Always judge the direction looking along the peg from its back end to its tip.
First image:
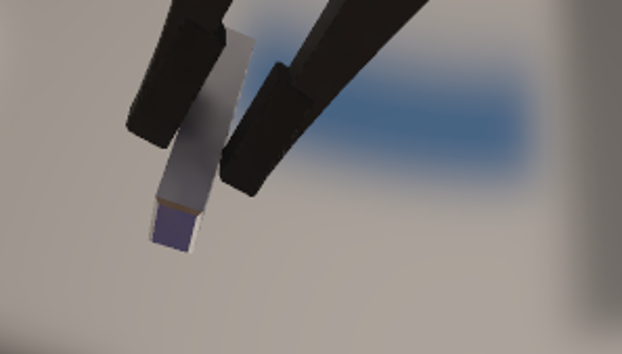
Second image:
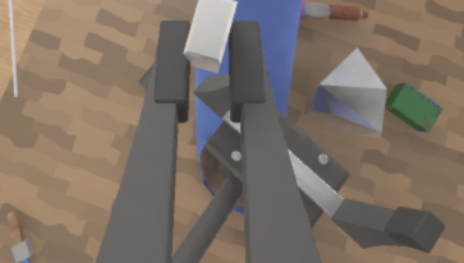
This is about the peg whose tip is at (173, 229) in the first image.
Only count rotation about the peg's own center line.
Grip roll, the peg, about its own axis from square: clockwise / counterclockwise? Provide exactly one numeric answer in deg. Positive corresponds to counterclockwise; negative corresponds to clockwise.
-15

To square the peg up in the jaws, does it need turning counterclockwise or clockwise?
counterclockwise
